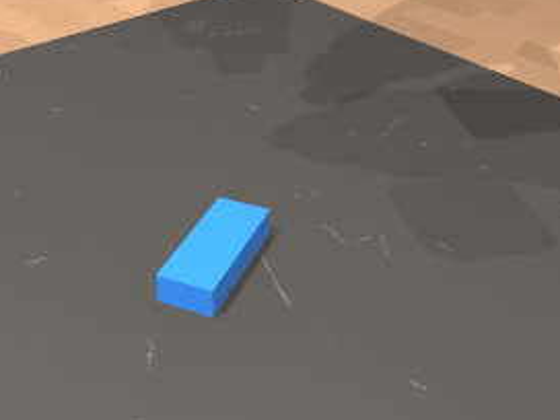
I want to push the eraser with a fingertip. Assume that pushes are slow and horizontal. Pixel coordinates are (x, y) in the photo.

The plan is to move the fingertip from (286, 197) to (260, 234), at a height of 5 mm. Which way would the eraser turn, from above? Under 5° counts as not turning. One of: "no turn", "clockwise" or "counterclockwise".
clockwise
